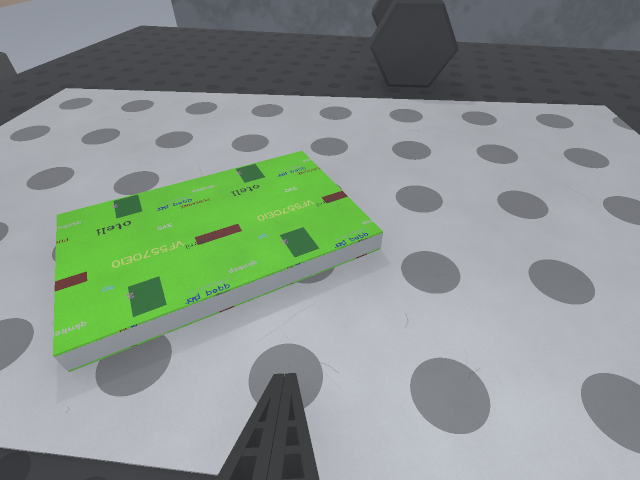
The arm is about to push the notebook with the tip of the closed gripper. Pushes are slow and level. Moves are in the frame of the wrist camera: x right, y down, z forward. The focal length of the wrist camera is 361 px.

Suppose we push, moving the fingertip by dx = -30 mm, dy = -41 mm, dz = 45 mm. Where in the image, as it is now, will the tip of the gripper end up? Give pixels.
(228, 256)

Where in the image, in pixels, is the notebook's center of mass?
(216, 231)

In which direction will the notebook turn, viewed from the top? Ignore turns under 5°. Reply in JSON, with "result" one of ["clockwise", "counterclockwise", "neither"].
{"result": "neither"}
